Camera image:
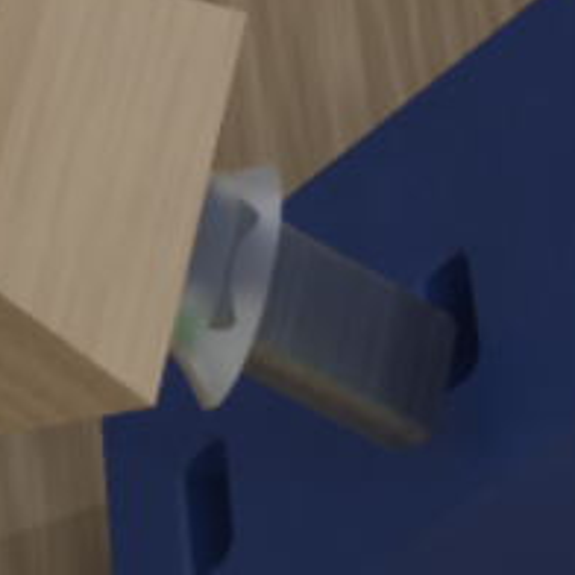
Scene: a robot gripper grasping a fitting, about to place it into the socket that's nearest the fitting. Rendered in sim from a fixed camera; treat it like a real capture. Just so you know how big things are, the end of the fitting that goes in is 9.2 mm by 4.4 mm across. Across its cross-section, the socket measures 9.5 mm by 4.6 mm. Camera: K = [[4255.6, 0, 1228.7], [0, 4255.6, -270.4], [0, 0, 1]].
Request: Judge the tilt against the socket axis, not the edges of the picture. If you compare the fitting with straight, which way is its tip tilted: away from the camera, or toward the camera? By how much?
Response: Away from the camera, 5 degrees
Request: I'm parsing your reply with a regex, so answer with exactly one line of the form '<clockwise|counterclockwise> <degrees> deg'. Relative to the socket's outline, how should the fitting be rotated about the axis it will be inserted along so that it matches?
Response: counterclockwise 19 deg
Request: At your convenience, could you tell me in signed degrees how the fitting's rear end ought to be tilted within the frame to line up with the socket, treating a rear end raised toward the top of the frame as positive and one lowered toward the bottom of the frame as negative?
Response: -8°
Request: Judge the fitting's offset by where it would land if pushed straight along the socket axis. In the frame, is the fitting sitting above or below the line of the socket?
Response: Below
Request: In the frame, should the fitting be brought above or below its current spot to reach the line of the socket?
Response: Above
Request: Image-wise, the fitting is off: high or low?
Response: Low
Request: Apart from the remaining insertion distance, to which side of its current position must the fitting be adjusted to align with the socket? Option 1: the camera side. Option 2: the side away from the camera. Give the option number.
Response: 2
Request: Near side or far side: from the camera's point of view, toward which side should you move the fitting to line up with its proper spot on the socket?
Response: Far side
